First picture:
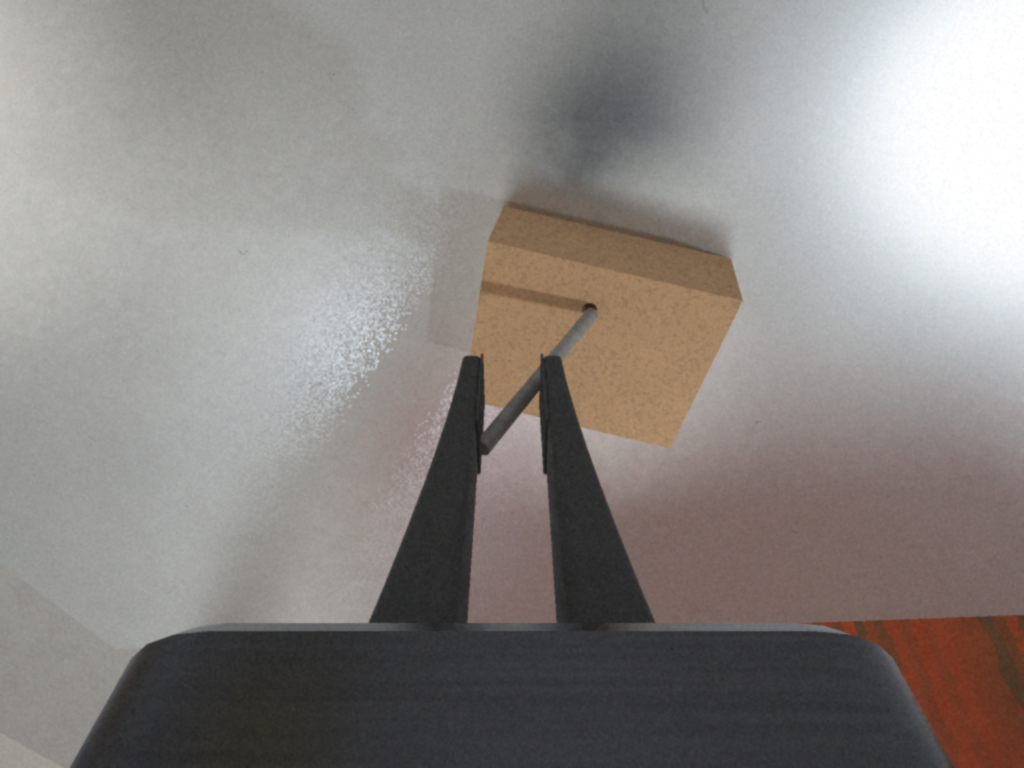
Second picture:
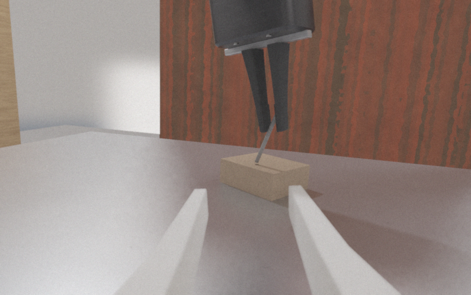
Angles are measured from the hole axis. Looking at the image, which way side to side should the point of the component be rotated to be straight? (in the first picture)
Left
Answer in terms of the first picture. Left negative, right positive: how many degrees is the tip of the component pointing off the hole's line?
20°
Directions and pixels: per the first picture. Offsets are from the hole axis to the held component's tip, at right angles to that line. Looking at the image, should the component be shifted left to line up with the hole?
Yes
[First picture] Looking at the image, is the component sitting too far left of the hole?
No
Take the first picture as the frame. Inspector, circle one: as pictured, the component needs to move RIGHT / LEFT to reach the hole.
Left
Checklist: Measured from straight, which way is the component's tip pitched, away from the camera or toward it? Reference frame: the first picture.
The tip is pitched 3° toward the camera.
